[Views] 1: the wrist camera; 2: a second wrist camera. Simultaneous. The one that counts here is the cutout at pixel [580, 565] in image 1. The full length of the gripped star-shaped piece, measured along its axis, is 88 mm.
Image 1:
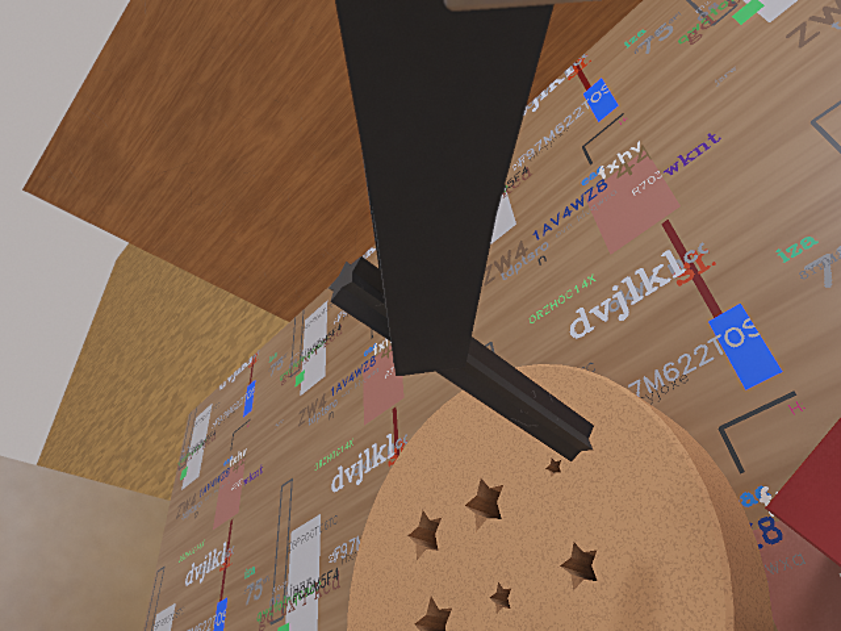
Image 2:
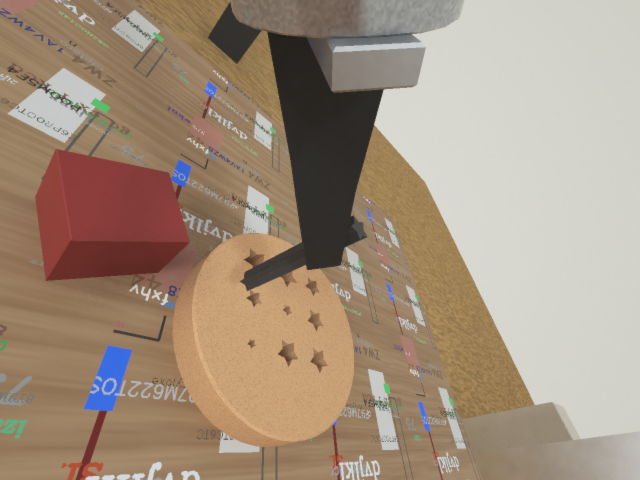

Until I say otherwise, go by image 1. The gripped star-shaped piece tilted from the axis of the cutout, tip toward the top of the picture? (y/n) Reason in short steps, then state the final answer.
Tip at [578, 441]
50 mm back along its center line: [458, 357]
If it were straight, that would be at [462, 379]
The difference has a component of 20.7 px toward the top of the picture
At about 3.92 px/mm, that's 20.7 / 3.92 = 5.3 mm
Its back end leans asin(5.3 / 50) = 6° that way, so its tip points toward the bottom of the picture
Answer: No
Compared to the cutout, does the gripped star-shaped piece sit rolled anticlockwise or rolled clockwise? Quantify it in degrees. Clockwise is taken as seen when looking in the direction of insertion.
2° anticlockwise
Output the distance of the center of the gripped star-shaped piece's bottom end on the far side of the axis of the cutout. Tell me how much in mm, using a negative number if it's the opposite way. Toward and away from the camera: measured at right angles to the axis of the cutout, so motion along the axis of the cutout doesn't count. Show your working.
Image 1: tip at [578, 441], cutout at [580, 565]
Image 2: tip at [248, 281], cutout at [254, 298]
Let g be the gap along the axis, d the offset away from image 1's camera, and s the offset downward in image 1
s ≈ -35.2 mm
In image 1 it looks 7.9 mm out along the axis: 0.57 g + 0.81 d + 0.11 s = 7.9
In image 2 it looks -11.0 mm across the axis (down is positive): 1.0 d - 0.09 s = -11.0
Solving: g = 40.8 mm, d = -14.2 mm
Answer: -14.2
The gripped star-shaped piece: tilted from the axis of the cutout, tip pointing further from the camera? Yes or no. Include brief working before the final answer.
Tip at [578, 441]
50 mm back along its center line: [458, 357]
If it were straight, that would be at [462, 379]
The difference has a component of 13.3 px further from the camera
At about 2.54 px/mm, that's 13.3 / 2.54 = 5.2 mm
Its back end leans asin(5.2 / 50) = 6° that way, so its tip points nearer to the camera
Answer: No
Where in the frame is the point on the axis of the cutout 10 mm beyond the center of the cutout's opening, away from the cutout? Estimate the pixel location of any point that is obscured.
[562, 559]
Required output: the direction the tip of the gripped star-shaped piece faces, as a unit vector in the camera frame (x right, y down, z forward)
[0.73, 0.52, 0.44]
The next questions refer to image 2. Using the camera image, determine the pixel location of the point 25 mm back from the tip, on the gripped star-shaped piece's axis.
[273, 269]
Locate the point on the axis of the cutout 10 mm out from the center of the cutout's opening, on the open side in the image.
[262, 293]
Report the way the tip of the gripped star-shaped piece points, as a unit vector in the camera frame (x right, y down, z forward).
[-0.73, 0.37, 0.57]
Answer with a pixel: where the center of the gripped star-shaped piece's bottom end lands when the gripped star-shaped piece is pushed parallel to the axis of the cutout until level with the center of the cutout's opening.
[213, 305]
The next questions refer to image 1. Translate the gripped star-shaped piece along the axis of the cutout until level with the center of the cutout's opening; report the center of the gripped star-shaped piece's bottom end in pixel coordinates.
[649, 479]
